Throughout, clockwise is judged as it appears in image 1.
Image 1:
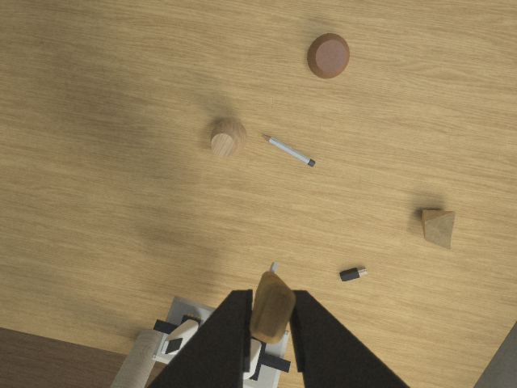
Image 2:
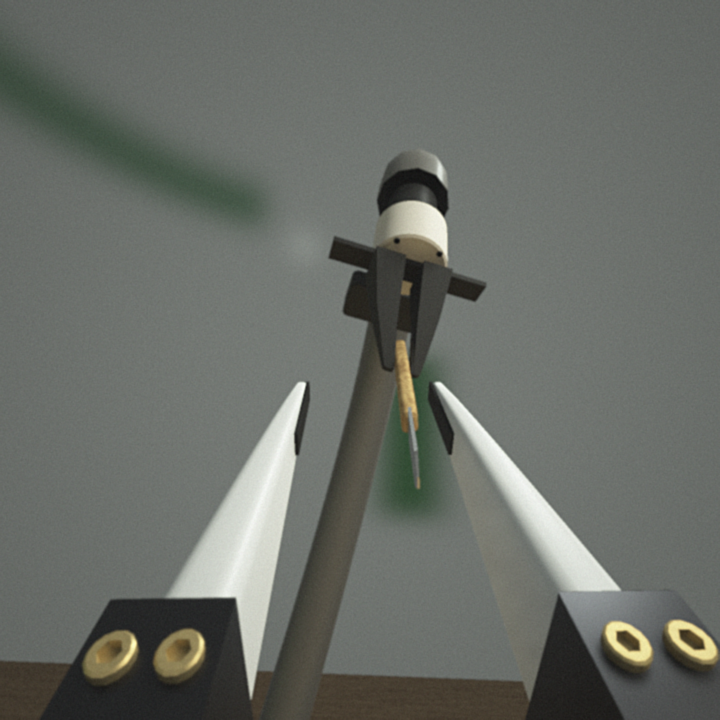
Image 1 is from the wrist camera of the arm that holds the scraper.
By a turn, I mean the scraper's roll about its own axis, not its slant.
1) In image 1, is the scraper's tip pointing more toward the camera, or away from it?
away
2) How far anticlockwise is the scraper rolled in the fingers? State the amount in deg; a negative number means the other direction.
-22
